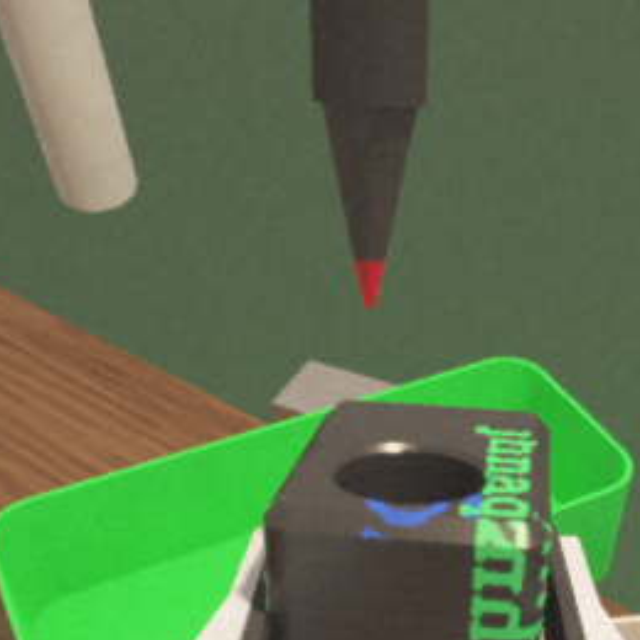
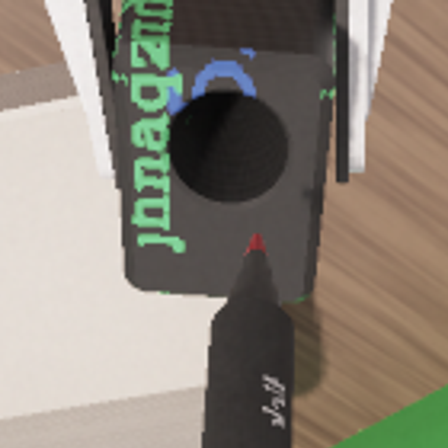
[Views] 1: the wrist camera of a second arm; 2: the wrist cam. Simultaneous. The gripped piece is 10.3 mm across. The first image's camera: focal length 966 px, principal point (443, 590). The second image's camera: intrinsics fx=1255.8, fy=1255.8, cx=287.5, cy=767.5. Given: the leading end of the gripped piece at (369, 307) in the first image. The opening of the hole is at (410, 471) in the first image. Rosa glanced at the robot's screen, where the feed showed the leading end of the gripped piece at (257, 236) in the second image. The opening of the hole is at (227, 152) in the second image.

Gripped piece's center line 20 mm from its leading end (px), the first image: (369, 78)
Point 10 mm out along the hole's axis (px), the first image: (413, 379)
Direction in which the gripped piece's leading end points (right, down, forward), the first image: [-0.04, 0.88, 0.48]
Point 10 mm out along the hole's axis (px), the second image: (224, 199)
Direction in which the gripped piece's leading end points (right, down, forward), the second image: [0.02, -0.86, 0.51]
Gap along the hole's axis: 17.0 mm
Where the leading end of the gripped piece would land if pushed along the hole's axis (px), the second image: (261, 155)
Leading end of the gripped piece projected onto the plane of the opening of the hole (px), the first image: (368, 468)
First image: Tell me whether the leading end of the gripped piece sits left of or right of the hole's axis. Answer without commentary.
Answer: Left
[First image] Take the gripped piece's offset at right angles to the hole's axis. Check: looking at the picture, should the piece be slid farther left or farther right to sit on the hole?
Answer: Farther right
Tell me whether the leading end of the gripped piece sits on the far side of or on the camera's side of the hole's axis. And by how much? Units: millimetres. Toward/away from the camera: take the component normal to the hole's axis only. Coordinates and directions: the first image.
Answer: Far side, 0.6 mm
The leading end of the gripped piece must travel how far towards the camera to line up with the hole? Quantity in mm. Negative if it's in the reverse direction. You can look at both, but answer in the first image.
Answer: 0.6
